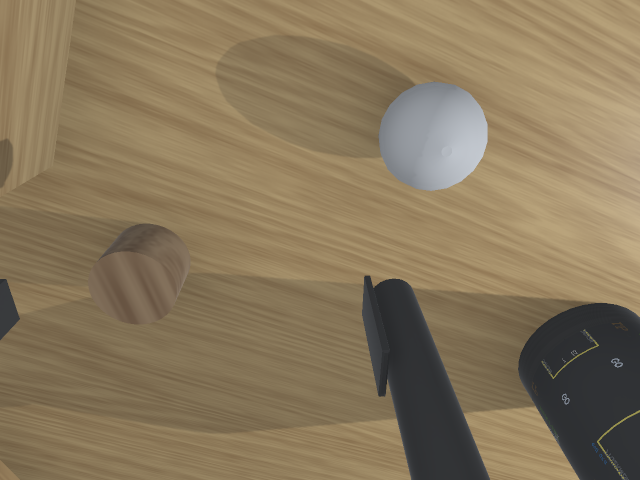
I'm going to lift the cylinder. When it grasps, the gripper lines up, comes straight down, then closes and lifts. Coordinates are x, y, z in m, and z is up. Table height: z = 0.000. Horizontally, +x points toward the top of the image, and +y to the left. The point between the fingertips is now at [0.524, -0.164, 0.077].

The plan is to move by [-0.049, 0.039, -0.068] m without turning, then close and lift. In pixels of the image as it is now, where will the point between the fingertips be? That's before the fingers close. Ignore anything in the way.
[148, 308]

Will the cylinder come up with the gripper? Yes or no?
No
